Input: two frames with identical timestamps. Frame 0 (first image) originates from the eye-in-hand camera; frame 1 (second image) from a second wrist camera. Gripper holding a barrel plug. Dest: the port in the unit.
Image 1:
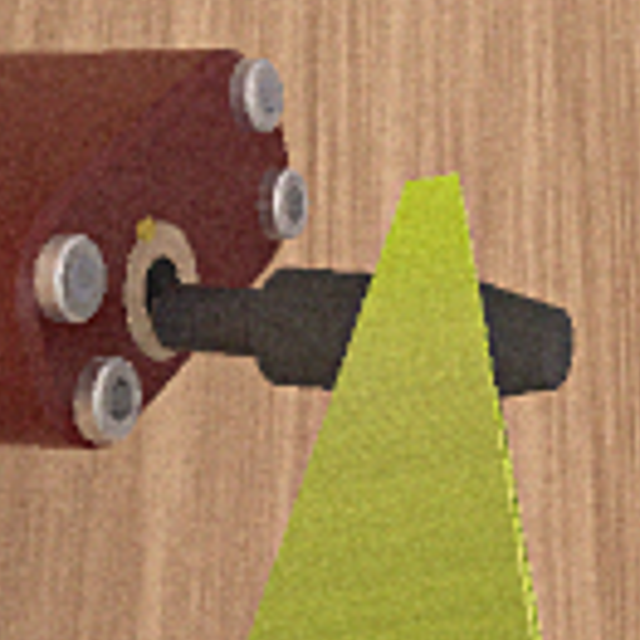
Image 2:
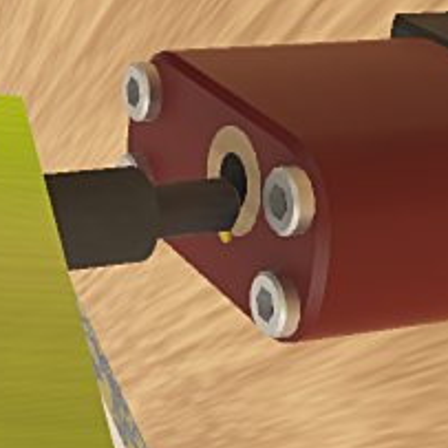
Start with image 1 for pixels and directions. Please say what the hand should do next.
Tilt the barrel plug's back end 3 degrees up in the image and 3 degrees away from the camera, pivoting on its tip. Move the barrel plug 2 mm up in the image and 4 mm away from the camera. Then guide it straight in.
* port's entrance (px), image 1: x=162, y=291
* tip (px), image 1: x=164, y=316
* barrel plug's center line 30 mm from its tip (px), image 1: x=502, y=344
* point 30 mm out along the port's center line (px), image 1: x=496, y=298
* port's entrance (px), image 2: x=233, y=181
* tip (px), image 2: x=230, y=203
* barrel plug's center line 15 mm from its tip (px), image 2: x=98, y=217
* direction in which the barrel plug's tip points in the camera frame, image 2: [0.87, -0.09, 0.49]
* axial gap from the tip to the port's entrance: 3 mm
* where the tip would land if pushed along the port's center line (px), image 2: x=254, y=201
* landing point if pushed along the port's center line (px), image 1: x=134, y=315
